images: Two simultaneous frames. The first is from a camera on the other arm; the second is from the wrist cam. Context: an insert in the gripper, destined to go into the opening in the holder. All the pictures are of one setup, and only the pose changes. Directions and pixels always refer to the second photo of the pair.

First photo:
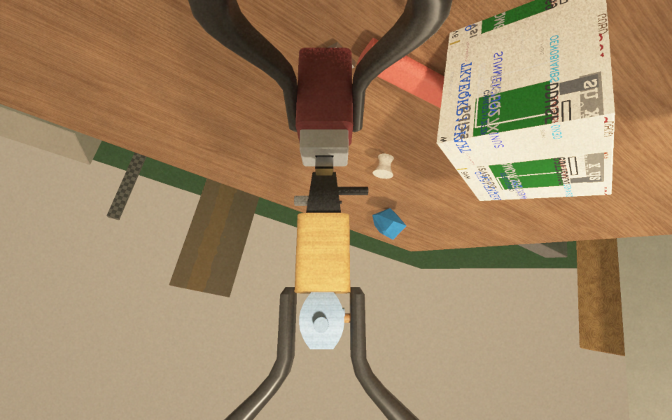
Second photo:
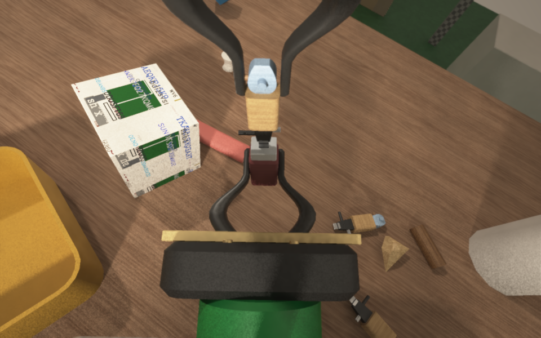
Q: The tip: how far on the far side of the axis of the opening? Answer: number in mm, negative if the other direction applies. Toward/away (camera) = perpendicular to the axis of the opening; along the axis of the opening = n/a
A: 0.0

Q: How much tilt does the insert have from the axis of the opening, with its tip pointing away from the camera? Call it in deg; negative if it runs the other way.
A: 0

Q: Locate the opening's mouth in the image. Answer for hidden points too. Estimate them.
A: [263, 145]

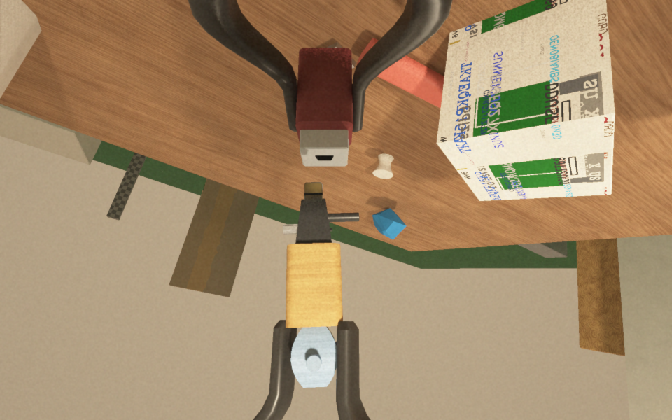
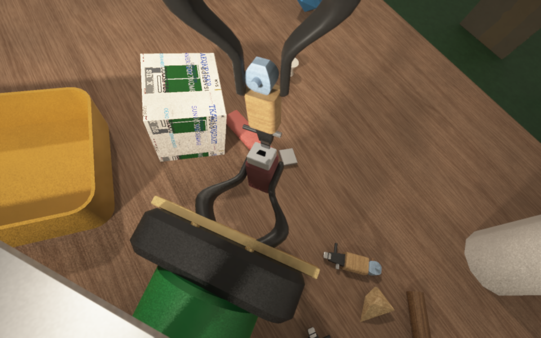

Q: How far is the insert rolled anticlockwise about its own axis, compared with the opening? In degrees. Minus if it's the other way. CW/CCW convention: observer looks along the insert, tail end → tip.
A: -1

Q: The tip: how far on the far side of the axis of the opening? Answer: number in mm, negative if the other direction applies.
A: -1.5

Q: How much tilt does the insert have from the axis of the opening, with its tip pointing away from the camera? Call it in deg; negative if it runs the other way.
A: -1

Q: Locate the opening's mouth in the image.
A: [261, 152]

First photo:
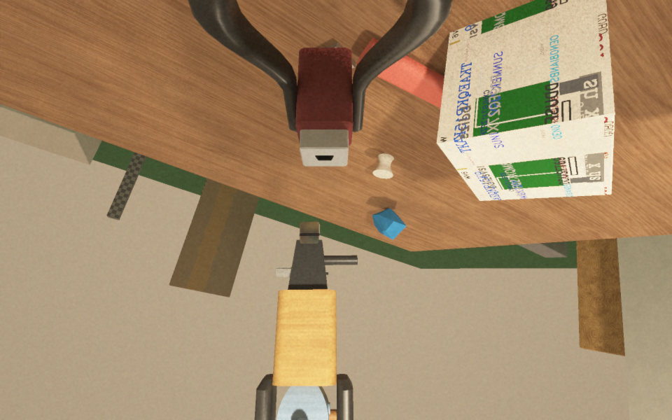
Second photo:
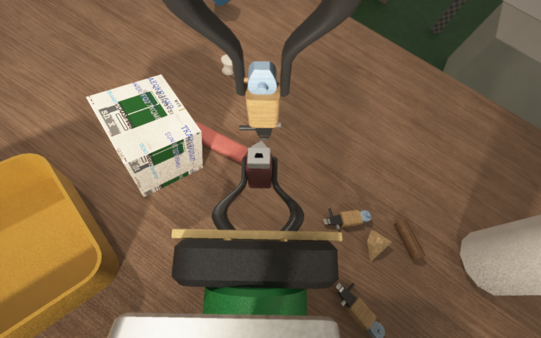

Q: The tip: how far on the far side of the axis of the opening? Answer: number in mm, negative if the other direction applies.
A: -1.3

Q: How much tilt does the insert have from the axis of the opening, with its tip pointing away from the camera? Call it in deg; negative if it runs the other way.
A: 5

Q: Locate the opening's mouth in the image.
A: [258, 155]

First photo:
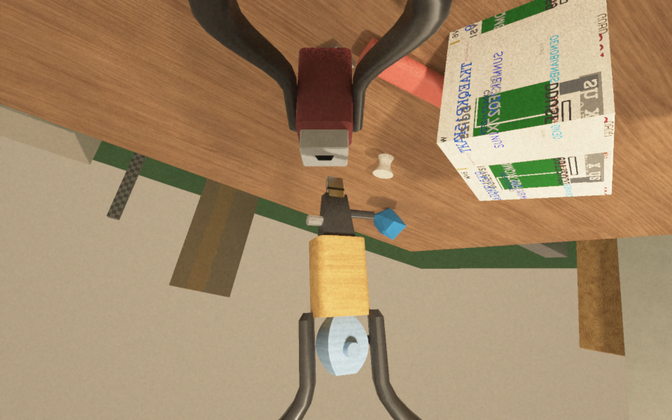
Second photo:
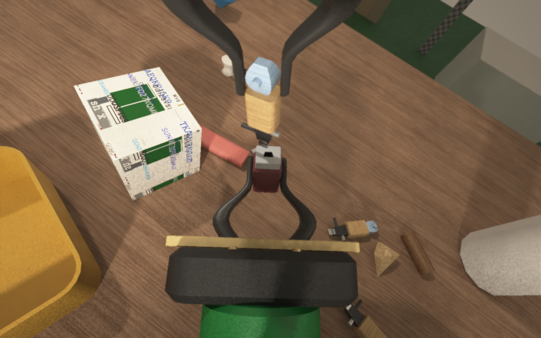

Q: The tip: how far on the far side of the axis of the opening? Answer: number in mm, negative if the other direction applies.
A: 1.9

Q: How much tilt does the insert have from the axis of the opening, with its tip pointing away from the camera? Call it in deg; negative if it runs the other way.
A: 0

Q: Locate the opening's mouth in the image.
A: [268, 154]

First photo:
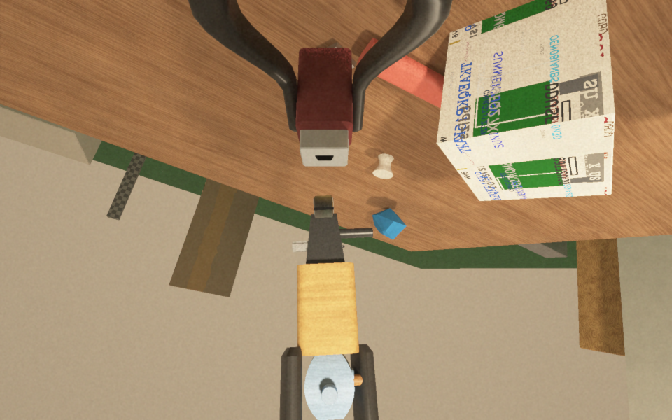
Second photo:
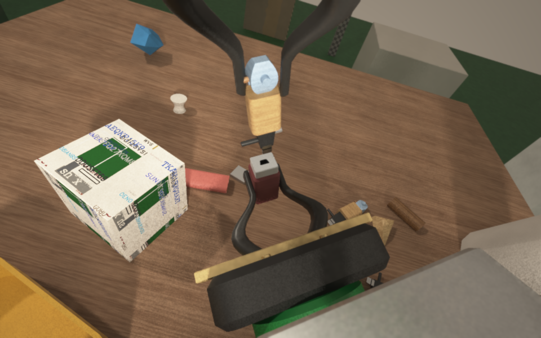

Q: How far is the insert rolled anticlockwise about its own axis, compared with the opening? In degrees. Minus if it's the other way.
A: 0

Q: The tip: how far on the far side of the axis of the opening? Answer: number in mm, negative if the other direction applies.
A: -4.2

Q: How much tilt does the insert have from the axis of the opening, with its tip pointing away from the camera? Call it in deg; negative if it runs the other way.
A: 0

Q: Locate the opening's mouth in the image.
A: [264, 161]
